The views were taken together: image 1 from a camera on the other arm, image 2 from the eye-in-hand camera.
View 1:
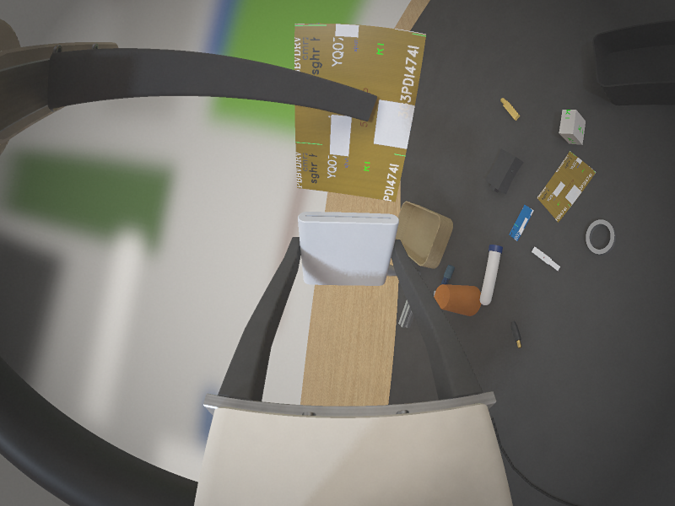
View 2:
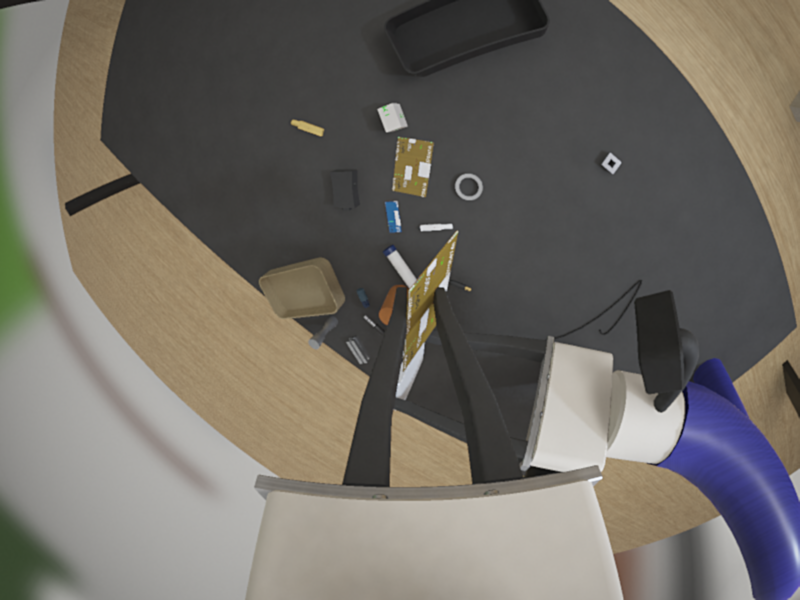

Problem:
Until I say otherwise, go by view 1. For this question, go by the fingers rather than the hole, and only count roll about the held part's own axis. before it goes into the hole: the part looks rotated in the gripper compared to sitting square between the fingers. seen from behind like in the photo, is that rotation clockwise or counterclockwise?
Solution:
clockwise

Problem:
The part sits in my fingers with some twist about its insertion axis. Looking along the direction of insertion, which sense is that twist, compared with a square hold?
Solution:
Clockwise

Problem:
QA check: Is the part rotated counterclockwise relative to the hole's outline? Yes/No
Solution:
No

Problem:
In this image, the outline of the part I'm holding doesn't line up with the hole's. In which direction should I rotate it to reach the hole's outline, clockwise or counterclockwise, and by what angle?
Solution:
Counterclockwise, 10°.

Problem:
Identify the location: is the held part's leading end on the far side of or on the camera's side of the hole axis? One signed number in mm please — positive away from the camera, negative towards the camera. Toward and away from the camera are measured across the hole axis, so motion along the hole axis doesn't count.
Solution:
-13.8

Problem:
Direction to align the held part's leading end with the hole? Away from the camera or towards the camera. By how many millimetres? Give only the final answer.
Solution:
Away, 13.8 mm

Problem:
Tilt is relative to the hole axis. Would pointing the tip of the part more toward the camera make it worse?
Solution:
No

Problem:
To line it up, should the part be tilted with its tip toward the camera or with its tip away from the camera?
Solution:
Tilt it 2° with its tip toward the camera.

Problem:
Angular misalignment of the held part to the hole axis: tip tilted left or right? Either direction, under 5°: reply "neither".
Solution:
neither

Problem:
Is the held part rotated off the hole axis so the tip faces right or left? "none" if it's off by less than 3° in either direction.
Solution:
none
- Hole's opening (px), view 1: (348, 216)
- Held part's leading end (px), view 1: (345, 194)
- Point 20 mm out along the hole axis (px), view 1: (350, 189)
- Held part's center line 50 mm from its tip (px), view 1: (353, 102)
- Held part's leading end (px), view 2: (422, 343)
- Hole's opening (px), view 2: (406, 350)
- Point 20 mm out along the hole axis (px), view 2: (406, 337)
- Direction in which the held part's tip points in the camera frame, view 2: [-0.02, 0.63, 0.78]
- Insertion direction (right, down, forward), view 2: [0.01, 0.62, 0.79]
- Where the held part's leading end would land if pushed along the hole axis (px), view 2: (421, 359)
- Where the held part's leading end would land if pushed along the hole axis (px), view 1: (343, 229)
